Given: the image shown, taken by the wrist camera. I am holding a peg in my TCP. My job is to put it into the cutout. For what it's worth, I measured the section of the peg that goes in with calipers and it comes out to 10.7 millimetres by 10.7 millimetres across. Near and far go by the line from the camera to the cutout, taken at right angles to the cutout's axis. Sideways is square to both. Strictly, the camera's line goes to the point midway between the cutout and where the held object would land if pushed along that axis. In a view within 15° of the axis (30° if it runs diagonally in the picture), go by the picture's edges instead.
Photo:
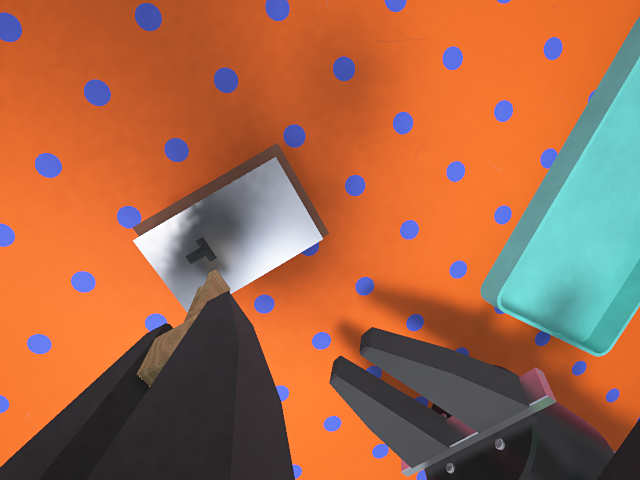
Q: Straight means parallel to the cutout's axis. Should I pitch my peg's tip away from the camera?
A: Yes.
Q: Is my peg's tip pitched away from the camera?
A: No.
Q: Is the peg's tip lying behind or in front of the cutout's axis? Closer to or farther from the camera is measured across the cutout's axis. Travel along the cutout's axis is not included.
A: Behind
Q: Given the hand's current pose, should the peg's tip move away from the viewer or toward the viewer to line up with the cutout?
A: Toward
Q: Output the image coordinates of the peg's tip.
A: [212, 285]
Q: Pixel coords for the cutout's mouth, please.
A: [199, 254]
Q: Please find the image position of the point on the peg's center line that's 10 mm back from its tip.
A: [208, 297]
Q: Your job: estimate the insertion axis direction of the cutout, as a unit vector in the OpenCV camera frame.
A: [-0.15, -0.22, 0.96]
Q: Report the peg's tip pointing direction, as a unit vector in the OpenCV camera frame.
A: [-0.12, -0.34, 0.93]
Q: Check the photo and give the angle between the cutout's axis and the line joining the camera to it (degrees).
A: 18
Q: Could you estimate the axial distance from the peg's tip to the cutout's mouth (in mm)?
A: 10.5
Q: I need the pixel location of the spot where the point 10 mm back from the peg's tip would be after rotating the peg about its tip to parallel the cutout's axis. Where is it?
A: [208, 294]
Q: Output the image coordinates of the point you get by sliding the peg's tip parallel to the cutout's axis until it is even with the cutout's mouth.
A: [215, 277]
